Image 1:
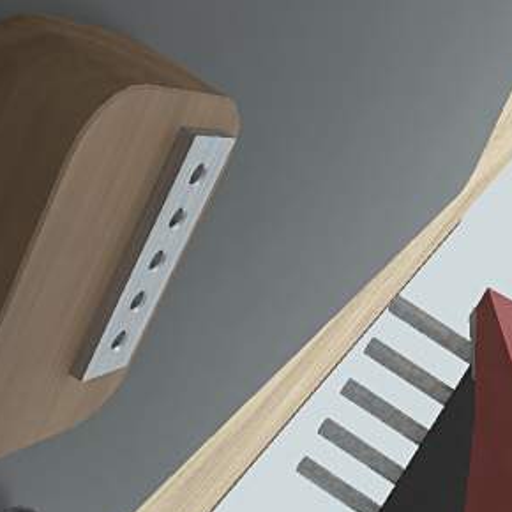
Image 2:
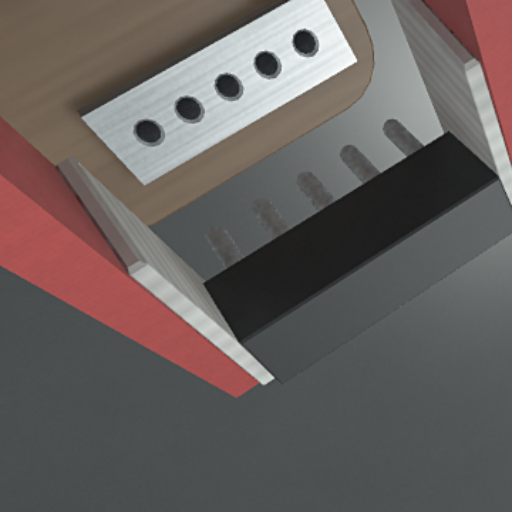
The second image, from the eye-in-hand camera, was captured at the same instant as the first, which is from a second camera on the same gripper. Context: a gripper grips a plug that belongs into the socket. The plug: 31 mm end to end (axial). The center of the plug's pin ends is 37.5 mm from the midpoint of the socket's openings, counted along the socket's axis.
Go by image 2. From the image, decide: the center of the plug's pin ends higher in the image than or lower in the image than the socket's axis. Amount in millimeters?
higher, 0.3 mm
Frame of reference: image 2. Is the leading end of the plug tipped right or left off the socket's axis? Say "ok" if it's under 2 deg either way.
ok
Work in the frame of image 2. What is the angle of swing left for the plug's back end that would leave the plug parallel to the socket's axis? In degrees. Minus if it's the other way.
0
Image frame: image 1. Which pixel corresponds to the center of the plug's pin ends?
(345, 385)
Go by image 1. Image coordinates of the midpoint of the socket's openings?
(158, 261)
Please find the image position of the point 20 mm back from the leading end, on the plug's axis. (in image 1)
(448, 454)
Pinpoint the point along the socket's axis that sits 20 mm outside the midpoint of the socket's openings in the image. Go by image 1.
(257, 326)
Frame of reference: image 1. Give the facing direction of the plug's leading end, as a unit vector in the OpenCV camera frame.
[-0.83, -0.55, 0.08]
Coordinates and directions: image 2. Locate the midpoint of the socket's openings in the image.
(229, 87)
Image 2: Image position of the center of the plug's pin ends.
(306, 181)
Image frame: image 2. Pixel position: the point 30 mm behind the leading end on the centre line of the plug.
(387, 277)
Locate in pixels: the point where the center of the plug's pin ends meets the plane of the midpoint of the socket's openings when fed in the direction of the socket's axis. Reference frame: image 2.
(228, 85)
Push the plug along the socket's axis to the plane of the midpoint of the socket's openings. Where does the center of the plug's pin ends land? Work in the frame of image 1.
(157, 261)
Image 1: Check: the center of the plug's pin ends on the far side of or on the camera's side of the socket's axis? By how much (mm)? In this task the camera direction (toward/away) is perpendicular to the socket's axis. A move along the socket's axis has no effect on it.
camera's side, 0.2 mm
